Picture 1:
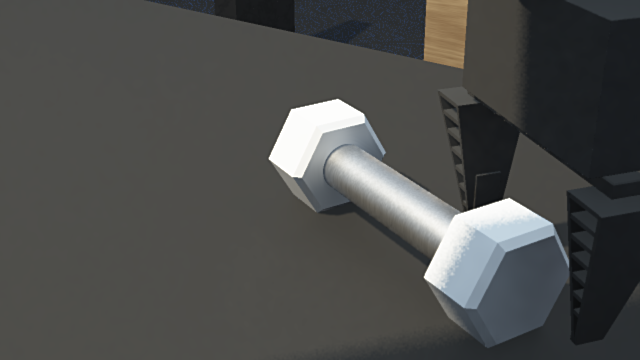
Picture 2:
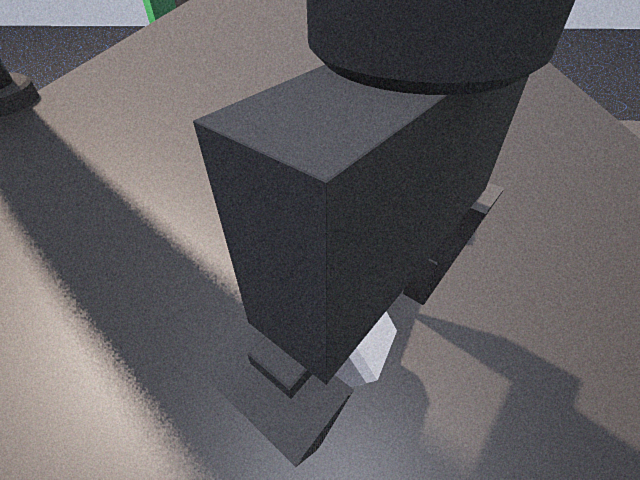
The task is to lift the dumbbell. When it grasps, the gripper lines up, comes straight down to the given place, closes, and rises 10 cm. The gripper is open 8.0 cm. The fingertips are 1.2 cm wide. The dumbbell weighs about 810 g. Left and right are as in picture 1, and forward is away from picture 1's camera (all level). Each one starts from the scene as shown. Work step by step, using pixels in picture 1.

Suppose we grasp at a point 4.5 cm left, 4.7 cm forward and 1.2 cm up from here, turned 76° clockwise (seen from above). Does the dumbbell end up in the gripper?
Open fingertips: (337, 228) and (476, 183)
Their height above the table: 2.3 cm
Way in: clear.
The fingers overlap it by 1.3 cm from their tips.
Width at the pads: 2.3 cm
Once gripped, the pads press on it head-on.
Weight: about 810 g
Center of mass: (402, 206), 0.1 cm horizontally from the middle of where it's gripped
The pads can hold that.
Answer: Yes.

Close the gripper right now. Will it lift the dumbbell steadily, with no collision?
Open fingertips: (483, 236) and (583, 336)
Their height above the table: 1.2 cm
Way in: clear.
The fingers overlap it by 3.6 cm from their tips.
Width at the pads: 3.2 cm
Once gripped, the pads press on it about 5° from head-on.
Weight: about 810 g
Center of mass: (402, 206), 6.9 cm horizontally from the middle of where it's gripped
That's more twist than the pads can resist.
Answer: No

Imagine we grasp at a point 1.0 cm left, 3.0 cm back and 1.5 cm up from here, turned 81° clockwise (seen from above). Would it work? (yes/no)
Open fingertips: (434, 319) and (605, 265)
Their height above the table: 2.7 cm
Way in: clear.
The fingers overlap it by 2.1 cm from their tips.
They meet a corner or a slope.
That's too steep for friction to hold.
Answer: no
